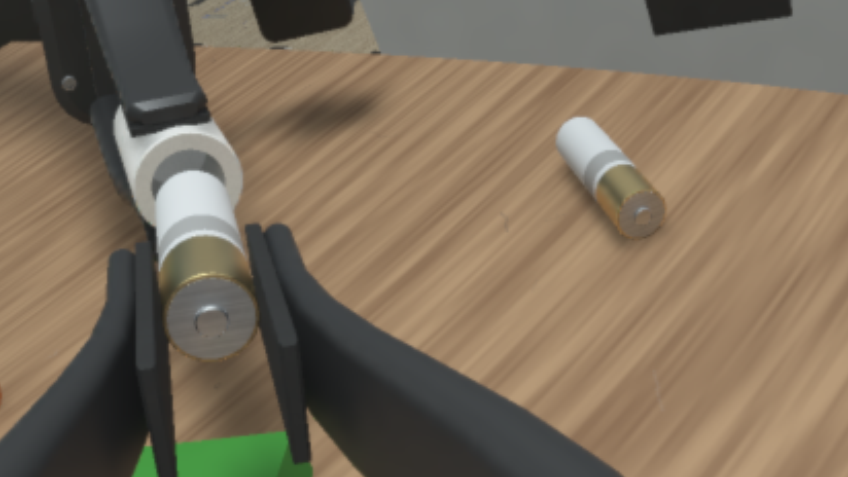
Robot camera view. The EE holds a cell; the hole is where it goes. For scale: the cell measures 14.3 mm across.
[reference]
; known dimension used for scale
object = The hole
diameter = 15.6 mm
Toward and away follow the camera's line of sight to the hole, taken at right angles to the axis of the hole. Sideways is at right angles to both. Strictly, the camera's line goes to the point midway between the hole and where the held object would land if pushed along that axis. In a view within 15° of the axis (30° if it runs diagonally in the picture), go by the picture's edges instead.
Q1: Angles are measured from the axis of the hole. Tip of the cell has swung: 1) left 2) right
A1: 2
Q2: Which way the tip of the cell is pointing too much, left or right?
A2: It points too much to the right.
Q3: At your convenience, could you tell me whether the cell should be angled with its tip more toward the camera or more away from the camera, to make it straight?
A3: Toward
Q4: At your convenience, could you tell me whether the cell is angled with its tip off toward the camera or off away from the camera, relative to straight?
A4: Away
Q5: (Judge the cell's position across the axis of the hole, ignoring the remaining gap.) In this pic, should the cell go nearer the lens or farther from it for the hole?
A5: Farther
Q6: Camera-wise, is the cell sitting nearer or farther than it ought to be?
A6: nearer
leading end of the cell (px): x=192, y=206
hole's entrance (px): x=188, y=185
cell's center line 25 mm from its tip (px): x=201, y=255
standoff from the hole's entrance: 19.2 mm
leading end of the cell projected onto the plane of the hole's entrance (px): x=177, y=173
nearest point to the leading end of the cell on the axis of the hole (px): x=204, y=218
